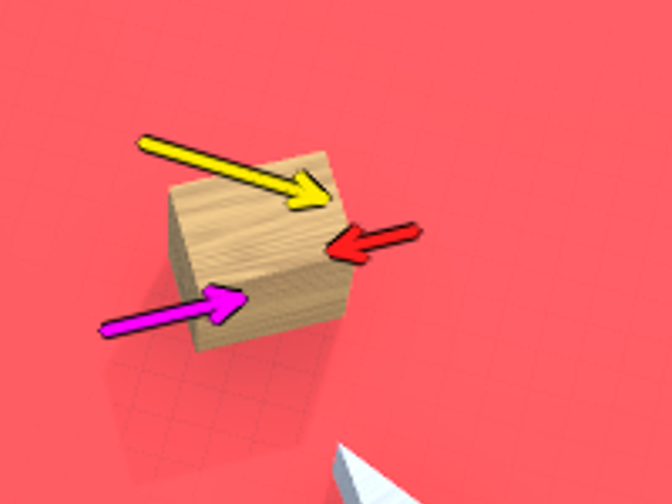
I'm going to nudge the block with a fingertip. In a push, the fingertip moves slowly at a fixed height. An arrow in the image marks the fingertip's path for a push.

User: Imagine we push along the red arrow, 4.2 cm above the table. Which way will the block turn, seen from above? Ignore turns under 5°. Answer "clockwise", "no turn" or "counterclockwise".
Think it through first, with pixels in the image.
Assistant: The push goes from [414, 231] to [333, 250].
In the image, it goes mostly left.
The center of mass is at [258, 253]. Projected to the push's height, it's at [260, 234].
The push's line passes below the center of mass.
Pushing left, below the center of mass, turns it clockwise.
Answer: clockwise
